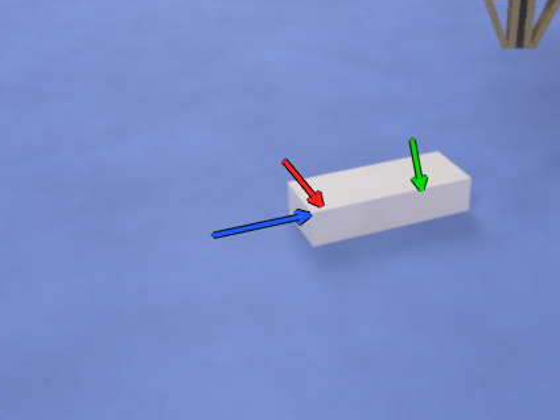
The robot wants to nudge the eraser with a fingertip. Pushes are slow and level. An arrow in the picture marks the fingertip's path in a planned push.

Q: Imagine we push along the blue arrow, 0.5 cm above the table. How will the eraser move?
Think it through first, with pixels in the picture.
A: The push goes from [214, 235] to [308, 215].
In the picture, it goes mostly right.
The center of mass is at [379, 196].
The push's line passes through the center of mass.
Pushing right, through the center of mass, slides it with almost no turn.
Answer: It slides along with almost no turn.
